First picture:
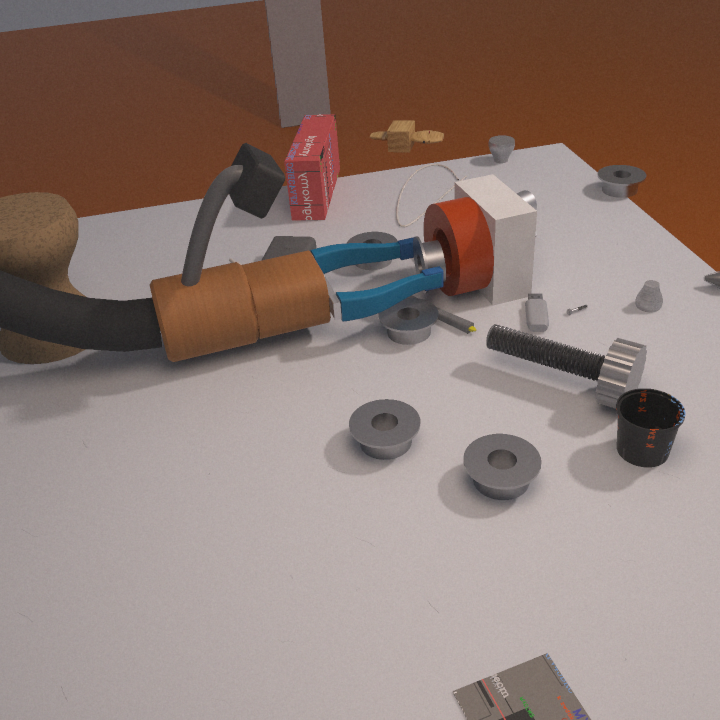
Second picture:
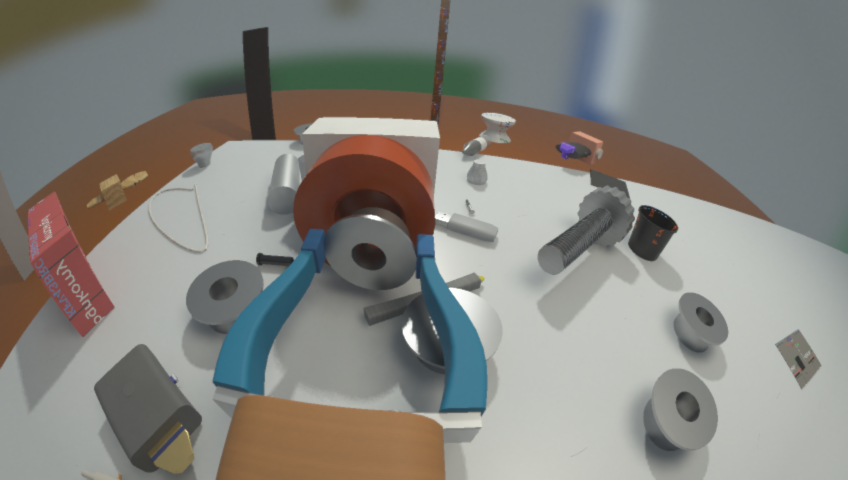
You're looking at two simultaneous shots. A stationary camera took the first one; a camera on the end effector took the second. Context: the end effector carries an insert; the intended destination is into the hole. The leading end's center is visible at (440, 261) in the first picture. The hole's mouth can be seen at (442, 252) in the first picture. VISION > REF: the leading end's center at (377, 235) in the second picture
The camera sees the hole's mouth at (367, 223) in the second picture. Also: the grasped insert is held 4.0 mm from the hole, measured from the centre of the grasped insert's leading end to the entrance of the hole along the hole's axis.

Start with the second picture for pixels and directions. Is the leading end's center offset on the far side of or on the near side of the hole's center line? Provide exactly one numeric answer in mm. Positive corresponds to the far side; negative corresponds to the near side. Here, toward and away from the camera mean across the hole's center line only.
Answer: 3.6
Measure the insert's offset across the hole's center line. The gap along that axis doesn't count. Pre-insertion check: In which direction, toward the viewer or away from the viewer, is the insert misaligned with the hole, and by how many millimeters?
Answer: Away from the viewer, 3.6 mm
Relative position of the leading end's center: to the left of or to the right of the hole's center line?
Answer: Right
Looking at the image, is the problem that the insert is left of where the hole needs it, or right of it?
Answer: It's right of it.
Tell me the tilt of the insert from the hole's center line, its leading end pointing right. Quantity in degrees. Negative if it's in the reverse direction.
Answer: 7
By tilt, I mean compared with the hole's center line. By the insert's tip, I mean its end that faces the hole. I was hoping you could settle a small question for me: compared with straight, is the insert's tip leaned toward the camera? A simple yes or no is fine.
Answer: Yes
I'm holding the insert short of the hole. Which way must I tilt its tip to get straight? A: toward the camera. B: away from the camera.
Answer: B
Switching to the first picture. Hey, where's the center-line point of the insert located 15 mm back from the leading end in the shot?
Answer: (423, 264)
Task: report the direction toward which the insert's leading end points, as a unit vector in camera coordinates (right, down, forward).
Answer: [0.98, -0.19, 0.08]
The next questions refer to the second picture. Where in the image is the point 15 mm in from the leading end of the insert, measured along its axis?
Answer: (370, 253)
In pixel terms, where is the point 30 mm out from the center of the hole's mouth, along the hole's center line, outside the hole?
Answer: (359, 259)
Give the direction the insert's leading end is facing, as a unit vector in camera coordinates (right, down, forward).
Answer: [0.13, -0.62, 0.77]
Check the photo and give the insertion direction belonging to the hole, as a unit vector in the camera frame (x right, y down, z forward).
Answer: [-0.01, -0.60, 0.80]
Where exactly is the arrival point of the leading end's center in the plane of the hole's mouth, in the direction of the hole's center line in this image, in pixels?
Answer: (378, 230)
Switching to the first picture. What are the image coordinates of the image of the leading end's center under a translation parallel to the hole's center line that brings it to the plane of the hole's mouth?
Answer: (444, 260)
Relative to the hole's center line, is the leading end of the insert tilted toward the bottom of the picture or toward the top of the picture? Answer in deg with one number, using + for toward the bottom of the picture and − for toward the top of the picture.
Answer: 2
